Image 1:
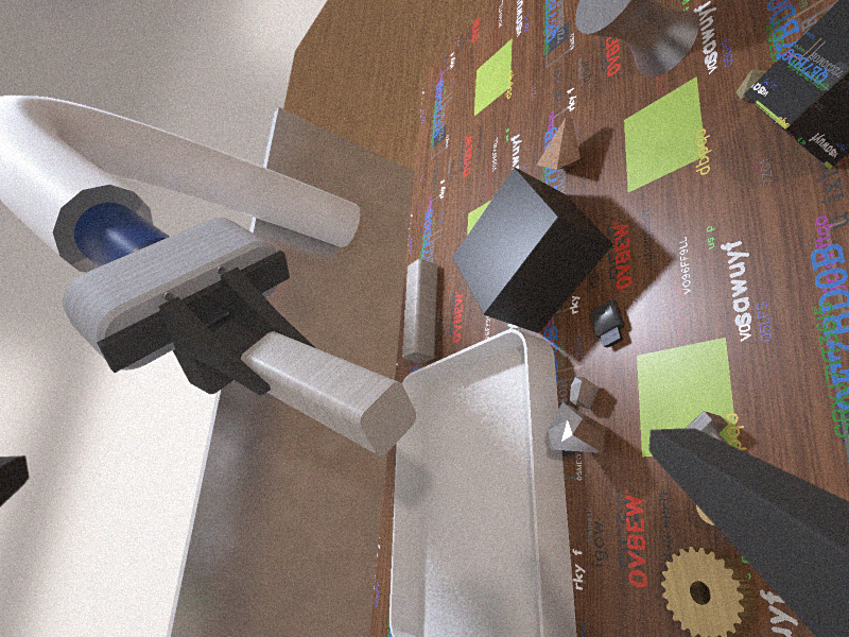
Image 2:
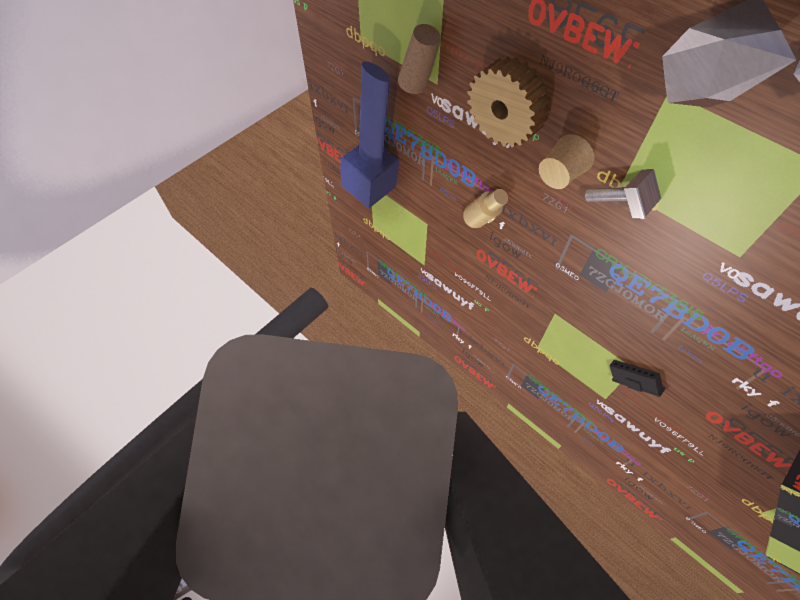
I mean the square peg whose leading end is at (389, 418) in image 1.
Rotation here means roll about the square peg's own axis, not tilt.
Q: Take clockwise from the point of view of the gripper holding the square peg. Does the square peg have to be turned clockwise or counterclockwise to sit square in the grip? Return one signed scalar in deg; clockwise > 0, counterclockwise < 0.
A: -9
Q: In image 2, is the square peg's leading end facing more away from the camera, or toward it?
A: away
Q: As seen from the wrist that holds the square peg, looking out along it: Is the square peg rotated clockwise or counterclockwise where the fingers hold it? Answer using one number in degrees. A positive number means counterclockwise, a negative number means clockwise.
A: -9
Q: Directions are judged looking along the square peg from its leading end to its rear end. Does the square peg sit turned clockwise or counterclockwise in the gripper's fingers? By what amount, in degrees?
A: counterclockwise, 9 degrees
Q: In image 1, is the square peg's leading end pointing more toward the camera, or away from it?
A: toward
